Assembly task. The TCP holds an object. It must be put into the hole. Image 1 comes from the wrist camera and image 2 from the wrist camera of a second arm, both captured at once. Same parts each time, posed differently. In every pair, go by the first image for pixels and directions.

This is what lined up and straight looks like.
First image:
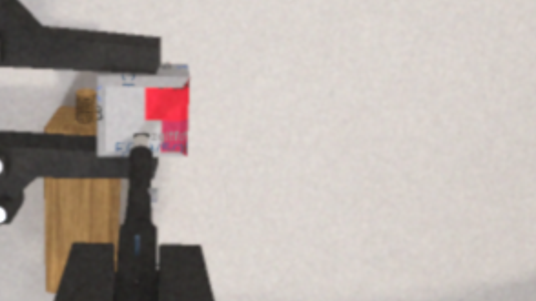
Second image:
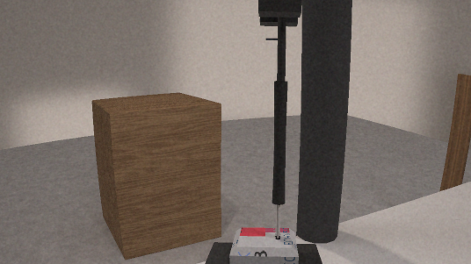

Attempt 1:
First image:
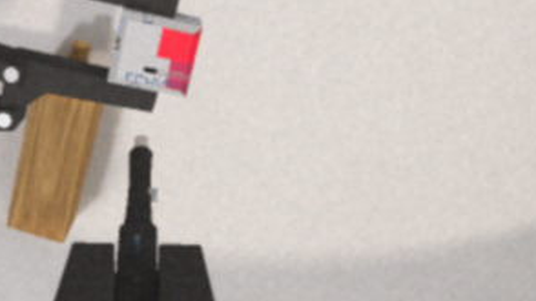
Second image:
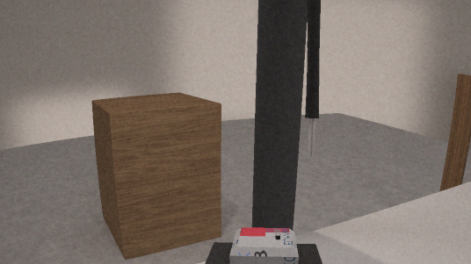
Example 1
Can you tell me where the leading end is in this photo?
(141, 136)

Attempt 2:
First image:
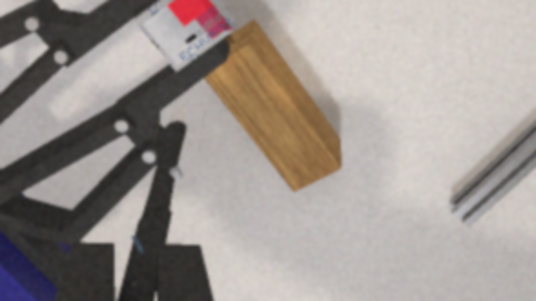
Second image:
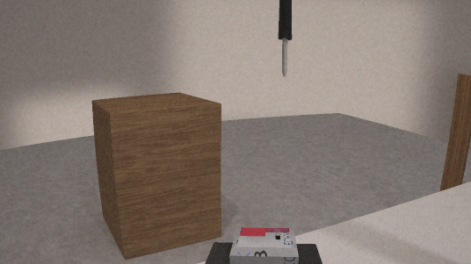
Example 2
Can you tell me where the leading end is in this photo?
(180, 108)

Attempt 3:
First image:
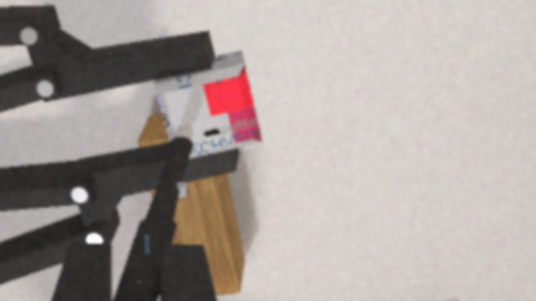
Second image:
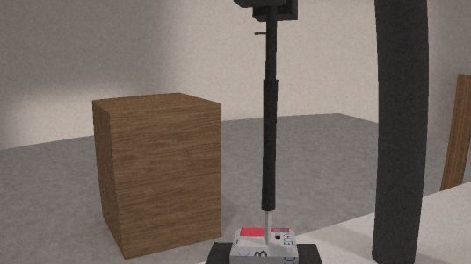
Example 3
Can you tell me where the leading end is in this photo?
(186, 126)

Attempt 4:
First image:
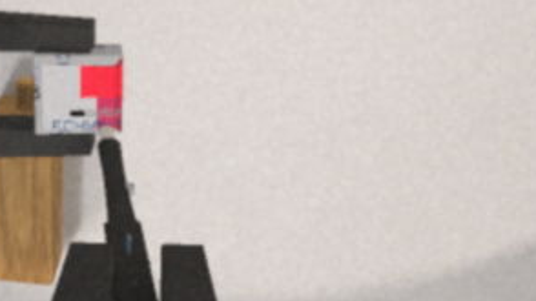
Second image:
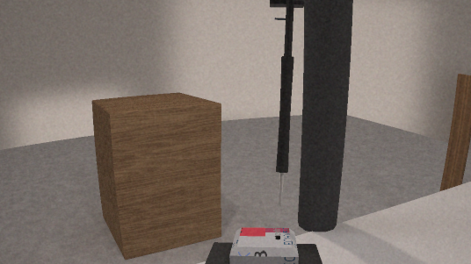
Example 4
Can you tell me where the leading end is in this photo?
(105, 127)
